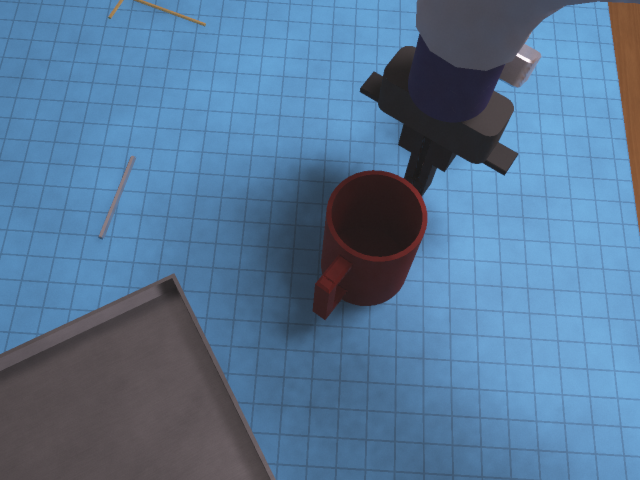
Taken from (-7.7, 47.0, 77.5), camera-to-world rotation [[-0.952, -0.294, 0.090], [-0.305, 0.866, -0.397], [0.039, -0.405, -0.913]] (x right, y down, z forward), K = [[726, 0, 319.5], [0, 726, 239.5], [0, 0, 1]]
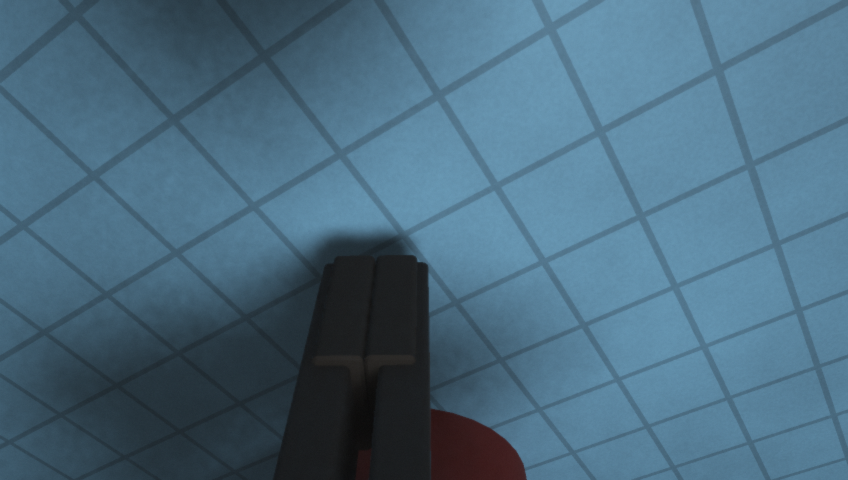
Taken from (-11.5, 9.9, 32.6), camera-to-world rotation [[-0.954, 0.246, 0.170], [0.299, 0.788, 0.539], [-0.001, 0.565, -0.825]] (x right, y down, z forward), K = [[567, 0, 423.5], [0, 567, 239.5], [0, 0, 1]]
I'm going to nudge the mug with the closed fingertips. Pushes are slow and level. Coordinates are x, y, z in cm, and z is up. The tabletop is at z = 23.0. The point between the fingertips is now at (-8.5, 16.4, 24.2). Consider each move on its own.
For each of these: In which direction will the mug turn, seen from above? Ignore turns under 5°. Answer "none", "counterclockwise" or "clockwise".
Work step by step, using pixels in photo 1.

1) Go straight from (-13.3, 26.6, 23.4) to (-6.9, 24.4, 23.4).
Center of mass: (364, 250)
Path: (440, 316) to (370, 267)
Looking along the push, its line passes 0.6 cm right of the center of mass.
Pushing on the right turns it counterclockwise.
Answer: counterclockwise

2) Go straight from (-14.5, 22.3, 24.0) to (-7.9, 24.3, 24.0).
Center of mass: (364, 250)
Path: (469, 269) to (383, 266)
The line of the push goes through the center of mass.
That leaves almost no lever to turn it.
Answer: none
